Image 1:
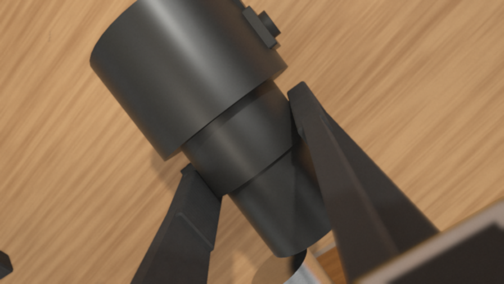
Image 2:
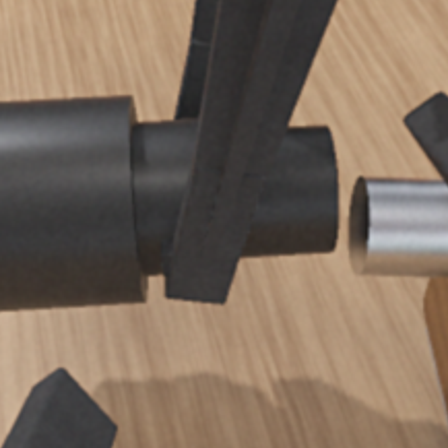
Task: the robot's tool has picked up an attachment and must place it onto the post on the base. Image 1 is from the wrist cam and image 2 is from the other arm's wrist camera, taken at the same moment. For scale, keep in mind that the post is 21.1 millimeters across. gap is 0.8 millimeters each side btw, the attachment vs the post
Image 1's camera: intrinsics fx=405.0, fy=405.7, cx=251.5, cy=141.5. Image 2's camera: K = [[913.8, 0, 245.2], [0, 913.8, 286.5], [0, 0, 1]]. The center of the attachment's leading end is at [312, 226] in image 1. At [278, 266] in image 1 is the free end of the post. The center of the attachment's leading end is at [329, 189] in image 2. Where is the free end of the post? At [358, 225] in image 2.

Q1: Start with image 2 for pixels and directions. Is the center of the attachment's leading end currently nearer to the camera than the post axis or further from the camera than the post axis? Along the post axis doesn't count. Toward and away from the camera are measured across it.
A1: further
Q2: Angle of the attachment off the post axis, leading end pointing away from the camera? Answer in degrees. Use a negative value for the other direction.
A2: -2.7
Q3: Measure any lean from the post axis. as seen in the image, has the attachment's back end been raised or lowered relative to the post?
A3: it's been lowered.
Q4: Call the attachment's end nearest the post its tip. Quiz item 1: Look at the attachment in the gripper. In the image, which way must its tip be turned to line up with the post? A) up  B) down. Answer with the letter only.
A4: B
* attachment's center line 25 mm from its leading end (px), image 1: [262, 160]
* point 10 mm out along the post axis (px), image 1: [259, 242]
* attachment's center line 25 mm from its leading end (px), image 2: [218, 195]
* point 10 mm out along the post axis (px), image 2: [311, 224]
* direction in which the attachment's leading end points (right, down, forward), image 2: [1.00, -0.06, 0.05]
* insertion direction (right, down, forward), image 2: [0.99, 0.02, 0.10]
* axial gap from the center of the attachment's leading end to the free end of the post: 4 mm
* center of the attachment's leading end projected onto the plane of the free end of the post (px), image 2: [346, 189]
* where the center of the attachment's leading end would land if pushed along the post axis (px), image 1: [319, 235]
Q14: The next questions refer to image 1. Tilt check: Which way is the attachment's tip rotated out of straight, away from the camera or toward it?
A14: The tip is rotated 5.8° toward the camera.
